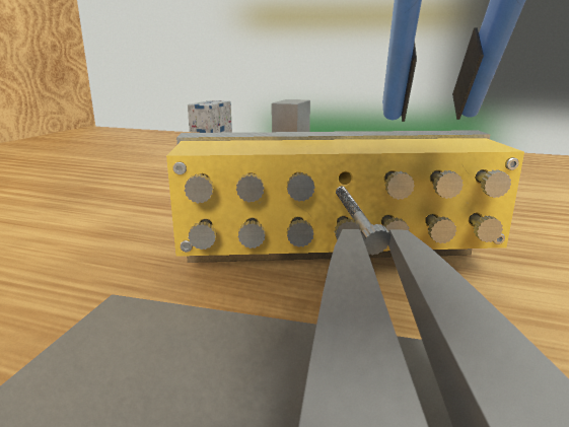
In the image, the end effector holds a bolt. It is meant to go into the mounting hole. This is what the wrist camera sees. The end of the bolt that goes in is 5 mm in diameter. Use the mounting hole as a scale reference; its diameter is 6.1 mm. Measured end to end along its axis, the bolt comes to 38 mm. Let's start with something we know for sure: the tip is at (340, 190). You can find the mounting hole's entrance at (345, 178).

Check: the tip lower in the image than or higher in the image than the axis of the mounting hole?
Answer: lower
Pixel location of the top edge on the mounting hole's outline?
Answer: (345, 172)
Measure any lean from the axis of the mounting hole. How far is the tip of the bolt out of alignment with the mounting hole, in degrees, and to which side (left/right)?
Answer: 12 degrees, left
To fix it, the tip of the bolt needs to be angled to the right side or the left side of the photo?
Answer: It needs to be angled to the right side.
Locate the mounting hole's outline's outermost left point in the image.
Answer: (338, 178)
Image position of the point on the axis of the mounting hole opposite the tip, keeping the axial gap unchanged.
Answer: (348, 183)
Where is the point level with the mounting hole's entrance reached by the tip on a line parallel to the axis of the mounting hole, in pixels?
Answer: (337, 185)
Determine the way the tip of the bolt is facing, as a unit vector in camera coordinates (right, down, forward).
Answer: [-0.27, -0.55, 0.79]
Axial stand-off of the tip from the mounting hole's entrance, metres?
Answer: 0.0077 m
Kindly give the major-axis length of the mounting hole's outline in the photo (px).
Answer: 13 px
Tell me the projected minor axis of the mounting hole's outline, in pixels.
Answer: 12 px
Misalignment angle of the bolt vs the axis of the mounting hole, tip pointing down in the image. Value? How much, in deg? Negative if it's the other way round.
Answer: -15
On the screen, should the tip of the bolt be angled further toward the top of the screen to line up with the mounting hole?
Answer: No
